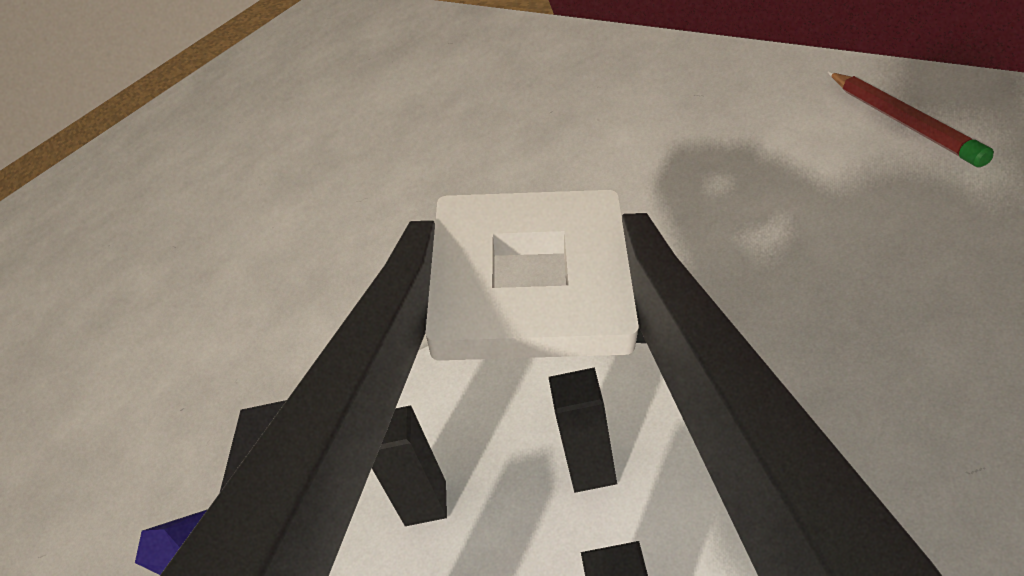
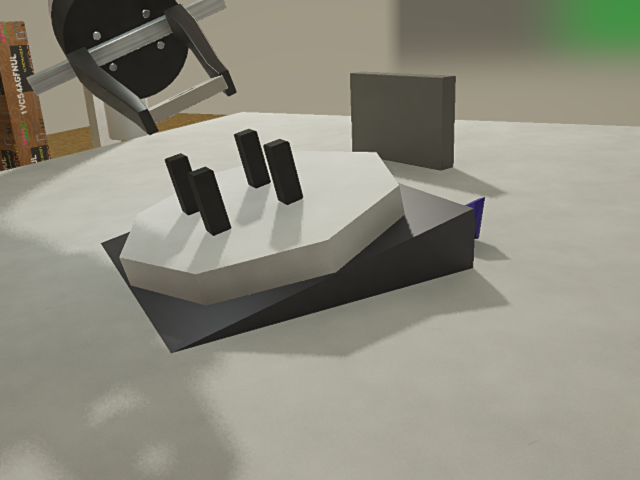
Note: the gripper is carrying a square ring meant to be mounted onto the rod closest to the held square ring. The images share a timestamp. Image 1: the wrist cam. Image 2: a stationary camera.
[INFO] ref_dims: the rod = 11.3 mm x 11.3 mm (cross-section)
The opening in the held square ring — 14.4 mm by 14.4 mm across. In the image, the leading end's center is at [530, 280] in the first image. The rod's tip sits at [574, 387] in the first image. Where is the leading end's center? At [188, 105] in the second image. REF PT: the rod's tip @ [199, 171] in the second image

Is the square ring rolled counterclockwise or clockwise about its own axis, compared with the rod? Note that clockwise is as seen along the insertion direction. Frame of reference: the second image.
clockwise
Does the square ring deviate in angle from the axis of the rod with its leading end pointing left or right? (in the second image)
right
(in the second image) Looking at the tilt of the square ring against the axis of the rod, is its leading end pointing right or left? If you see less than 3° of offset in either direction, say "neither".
right
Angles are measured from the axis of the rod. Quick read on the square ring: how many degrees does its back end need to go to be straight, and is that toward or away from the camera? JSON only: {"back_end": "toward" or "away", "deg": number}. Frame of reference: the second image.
{"back_end": "toward", "deg": 7}
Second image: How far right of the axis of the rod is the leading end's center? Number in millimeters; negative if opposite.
4.6
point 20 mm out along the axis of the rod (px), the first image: [562, 327]
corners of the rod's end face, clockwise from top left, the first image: [551, 376], [591, 368], [599, 399], [557, 408]
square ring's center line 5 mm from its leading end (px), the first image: [529, 263]
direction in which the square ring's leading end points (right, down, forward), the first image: [0.03, 0.64, 0.77]
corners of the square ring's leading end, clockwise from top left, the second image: [150, 122], [215, 90], [229, 88], [157, 123]
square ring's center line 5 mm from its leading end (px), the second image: [183, 96]
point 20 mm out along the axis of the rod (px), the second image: [187, 134]
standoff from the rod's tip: 33.7 mm
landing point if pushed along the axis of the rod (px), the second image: [208, 168]
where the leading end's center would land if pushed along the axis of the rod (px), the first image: [555, 387]
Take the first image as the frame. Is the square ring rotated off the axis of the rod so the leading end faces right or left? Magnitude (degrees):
8° left
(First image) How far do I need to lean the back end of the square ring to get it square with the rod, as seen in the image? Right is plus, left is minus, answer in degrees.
-8°
